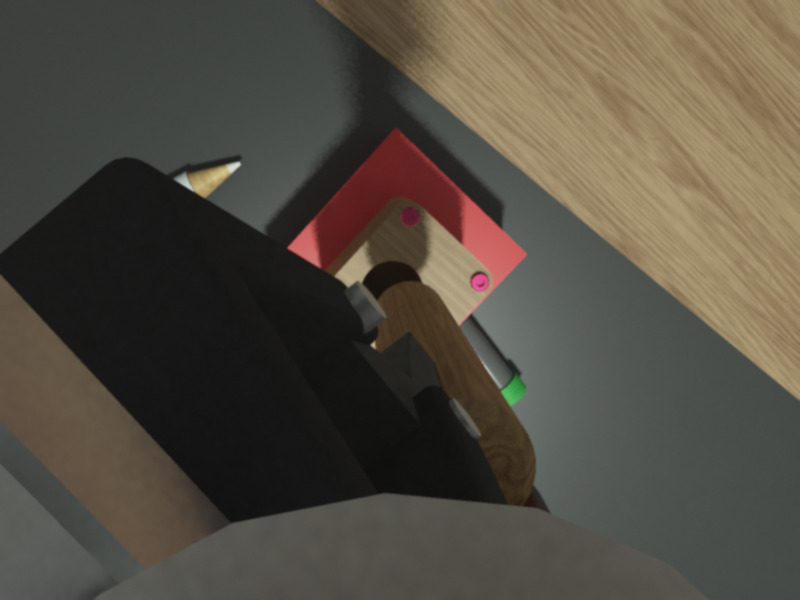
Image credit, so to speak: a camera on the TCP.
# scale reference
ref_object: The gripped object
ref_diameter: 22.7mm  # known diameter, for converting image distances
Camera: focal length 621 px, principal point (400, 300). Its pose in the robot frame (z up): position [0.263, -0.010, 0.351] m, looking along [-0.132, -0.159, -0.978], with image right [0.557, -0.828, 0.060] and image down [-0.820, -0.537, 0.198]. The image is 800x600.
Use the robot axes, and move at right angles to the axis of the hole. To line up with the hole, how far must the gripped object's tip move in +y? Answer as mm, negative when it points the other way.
+3
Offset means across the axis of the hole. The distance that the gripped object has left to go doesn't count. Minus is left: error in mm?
4 mm
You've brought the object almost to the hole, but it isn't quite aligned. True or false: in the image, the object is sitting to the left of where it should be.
False
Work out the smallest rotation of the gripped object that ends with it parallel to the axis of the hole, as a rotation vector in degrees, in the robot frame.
[0, 0, 0]
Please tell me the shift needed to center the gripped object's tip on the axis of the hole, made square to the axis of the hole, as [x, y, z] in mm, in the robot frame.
[-1.7, 3.2, 0.0]
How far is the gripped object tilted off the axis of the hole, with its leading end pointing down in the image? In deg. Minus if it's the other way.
+0.2
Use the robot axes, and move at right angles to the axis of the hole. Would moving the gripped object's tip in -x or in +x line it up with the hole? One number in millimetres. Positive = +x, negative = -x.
-2
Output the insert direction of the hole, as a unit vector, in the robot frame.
[0.00, 0.00, -1.00]
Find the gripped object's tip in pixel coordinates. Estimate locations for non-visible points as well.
(409, 315)
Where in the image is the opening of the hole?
(392, 292)
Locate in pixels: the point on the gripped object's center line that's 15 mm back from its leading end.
(413, 327)
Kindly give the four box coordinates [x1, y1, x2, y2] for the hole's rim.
[360, 260, 423, 323]
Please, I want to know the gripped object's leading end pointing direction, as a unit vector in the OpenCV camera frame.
[-0.06, -0.19, 0.98]
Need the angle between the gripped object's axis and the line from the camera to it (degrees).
13.4°
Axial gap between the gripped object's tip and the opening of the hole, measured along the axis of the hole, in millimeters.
Hard to tell from nearly end-on: roughly 22 to 47 mm. A look from the side would help.
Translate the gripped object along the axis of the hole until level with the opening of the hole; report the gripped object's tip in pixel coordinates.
(401, 293)
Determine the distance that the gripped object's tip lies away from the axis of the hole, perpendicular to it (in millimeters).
4 mm
